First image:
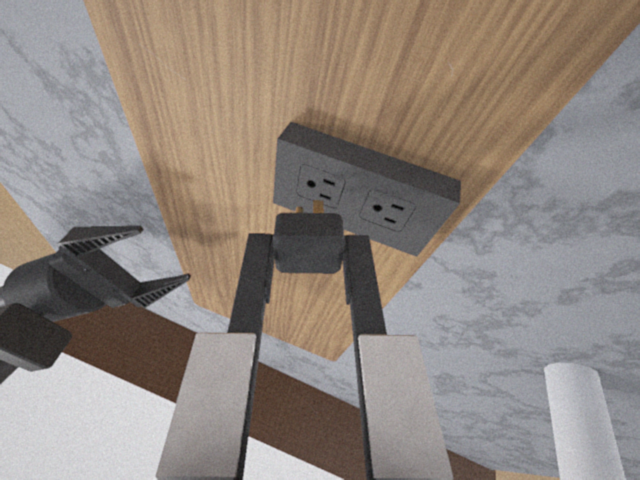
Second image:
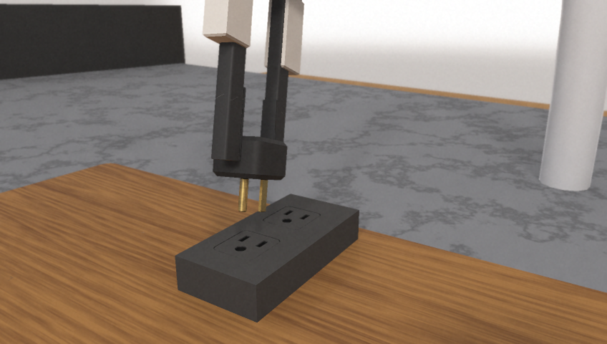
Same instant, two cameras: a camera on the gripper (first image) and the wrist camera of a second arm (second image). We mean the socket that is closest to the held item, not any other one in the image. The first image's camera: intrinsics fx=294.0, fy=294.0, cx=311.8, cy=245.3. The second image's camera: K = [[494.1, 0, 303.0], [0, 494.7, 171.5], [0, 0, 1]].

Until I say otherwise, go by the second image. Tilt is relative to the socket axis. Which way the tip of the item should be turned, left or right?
It should be turned to the right.

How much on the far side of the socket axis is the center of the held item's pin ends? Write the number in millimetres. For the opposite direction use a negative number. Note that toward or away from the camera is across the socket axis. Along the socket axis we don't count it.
-0.3

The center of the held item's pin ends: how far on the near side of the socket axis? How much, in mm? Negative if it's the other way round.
0.3

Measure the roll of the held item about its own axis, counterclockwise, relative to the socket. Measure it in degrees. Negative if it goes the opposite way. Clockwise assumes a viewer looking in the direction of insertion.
9

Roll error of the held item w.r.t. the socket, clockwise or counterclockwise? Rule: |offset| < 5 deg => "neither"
Counterclockwise

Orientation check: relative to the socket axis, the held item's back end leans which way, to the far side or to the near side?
Far side

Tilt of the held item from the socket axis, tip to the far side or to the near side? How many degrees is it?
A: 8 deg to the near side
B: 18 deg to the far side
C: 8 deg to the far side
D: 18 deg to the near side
D
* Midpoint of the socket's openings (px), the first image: x=319, y=187
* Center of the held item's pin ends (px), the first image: x=309, y=208
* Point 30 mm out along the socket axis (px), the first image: x=303, y=218
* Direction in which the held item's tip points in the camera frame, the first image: [0.00, -0.73, 0.68]
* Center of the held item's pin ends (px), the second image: x=247, y=211
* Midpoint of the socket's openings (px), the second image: x=247, y=244
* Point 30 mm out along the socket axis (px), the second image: x=245, y=194
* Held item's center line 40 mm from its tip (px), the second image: x=252, y=139
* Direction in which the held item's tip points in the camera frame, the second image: [-0.07, 1.00, -0.01]
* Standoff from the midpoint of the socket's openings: 20.5 mm
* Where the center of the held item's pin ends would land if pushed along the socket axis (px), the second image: x=248, y=244
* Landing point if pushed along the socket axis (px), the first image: x=319, y=188

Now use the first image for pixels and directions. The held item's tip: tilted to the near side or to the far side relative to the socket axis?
Far side
